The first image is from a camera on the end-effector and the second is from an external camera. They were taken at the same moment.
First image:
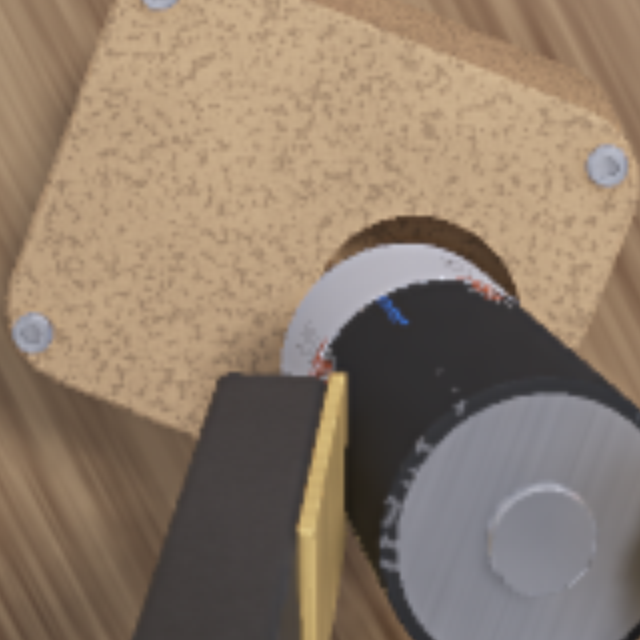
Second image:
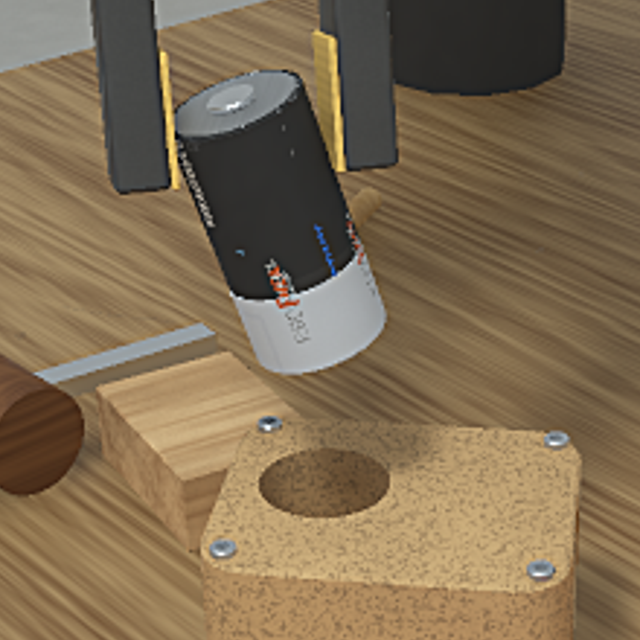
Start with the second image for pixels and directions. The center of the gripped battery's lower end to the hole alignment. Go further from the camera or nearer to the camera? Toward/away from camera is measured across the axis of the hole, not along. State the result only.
Further

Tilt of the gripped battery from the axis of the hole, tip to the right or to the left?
Right

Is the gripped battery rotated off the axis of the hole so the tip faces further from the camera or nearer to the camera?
Further
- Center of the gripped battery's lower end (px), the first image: [399, 361]
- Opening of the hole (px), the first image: [416, 318]
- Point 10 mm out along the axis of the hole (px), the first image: [411, 338]
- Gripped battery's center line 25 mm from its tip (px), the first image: [459, 436]
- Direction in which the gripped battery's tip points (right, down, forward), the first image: [-0.20, -0.10, 0.97]
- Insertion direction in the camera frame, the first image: [0.09, -0.08, 0.99]
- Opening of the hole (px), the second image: [324, 482]
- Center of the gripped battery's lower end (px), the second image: [321, 335]
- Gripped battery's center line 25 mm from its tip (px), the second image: [278, 223]
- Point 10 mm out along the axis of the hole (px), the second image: [322, 439]
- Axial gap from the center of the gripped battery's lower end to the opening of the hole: 35.2 mm
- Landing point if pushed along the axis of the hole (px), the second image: [326, 492]
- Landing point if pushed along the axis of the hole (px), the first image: [418, 288]
